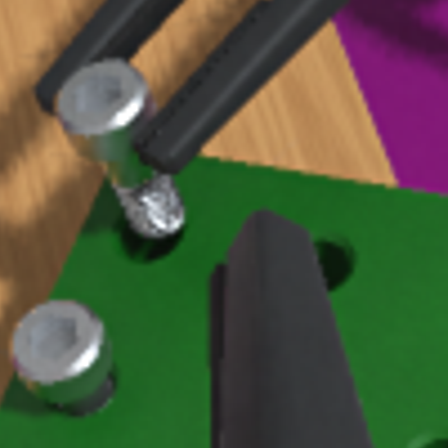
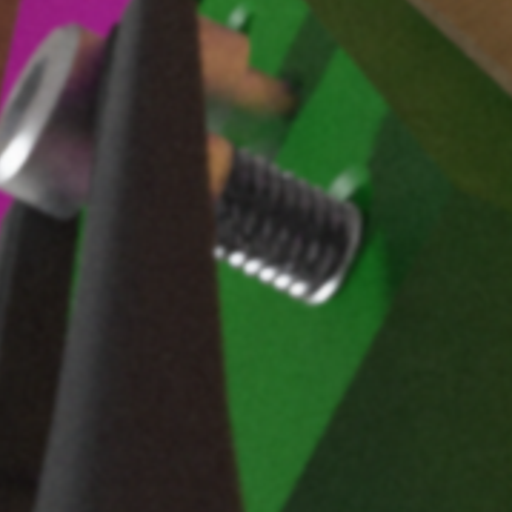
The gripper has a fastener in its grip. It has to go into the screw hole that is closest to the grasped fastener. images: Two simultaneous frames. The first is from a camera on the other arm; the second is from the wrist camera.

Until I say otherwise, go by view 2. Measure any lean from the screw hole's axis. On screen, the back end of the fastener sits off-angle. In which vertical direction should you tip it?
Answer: Down
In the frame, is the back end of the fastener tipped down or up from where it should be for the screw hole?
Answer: up
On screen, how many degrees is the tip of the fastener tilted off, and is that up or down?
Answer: 4°, down
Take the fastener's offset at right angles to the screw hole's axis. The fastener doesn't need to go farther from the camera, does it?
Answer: Yes, it does.
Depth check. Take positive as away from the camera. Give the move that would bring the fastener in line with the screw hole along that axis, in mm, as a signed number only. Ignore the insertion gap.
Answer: +3.0
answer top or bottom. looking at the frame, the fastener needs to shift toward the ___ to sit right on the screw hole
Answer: top
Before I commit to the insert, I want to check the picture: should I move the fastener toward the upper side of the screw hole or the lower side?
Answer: Move it toward the upper side in the picture.
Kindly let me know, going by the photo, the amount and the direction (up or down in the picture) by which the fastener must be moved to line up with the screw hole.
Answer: Up, 2.0 mm
